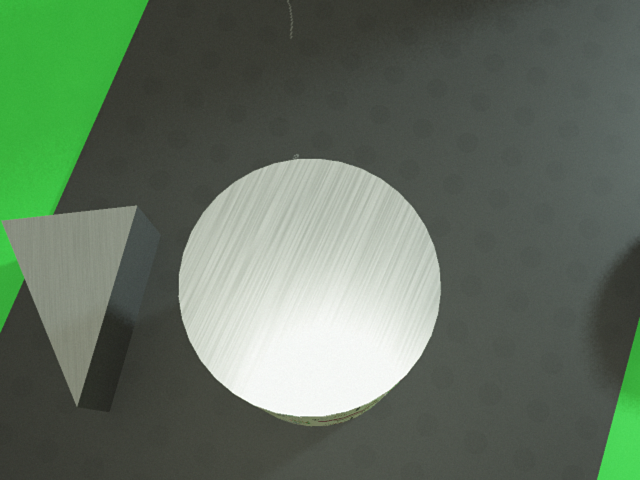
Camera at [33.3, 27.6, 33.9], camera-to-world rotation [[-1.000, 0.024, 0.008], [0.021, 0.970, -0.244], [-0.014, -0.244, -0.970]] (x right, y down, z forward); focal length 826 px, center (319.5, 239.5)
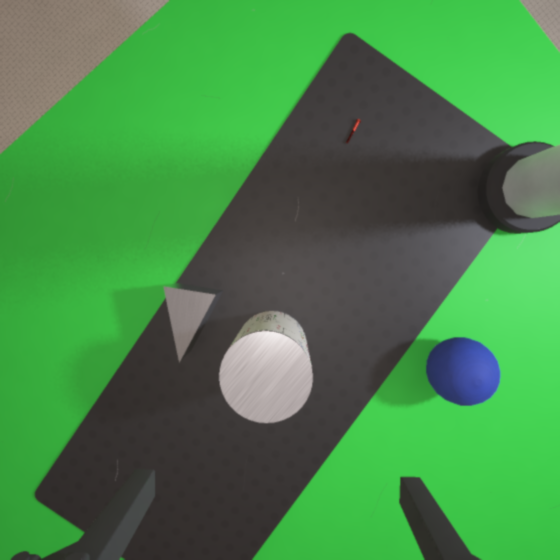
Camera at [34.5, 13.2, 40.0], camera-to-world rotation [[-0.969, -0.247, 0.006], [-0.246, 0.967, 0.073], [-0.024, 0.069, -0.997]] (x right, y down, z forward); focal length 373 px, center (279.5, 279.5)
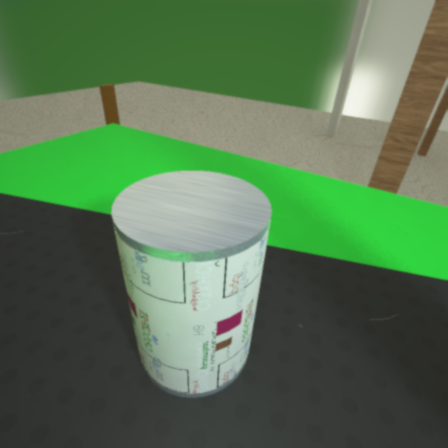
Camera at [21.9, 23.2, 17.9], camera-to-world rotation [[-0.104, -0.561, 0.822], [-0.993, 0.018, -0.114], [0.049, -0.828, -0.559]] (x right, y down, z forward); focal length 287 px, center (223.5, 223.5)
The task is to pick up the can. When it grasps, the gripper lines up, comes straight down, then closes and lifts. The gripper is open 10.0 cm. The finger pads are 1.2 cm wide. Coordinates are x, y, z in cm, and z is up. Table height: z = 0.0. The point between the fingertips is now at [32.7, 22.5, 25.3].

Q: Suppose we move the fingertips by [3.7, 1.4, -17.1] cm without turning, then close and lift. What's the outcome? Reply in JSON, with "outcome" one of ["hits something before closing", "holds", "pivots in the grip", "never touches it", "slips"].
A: {"outcome": "hits something before closing"}

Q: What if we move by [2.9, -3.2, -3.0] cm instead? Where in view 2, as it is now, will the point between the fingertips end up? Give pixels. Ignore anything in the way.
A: [236, 371]

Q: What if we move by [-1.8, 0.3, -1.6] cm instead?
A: [313, 481]

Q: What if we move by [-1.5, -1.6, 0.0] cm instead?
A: [322, 460]

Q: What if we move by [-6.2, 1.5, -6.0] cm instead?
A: [378, 473]

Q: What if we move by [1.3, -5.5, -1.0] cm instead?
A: [278, 344]

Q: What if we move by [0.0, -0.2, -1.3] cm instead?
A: [278, 464]

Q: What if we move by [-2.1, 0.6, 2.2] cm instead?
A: [329, 556]

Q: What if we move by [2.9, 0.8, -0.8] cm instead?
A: [207, 477]
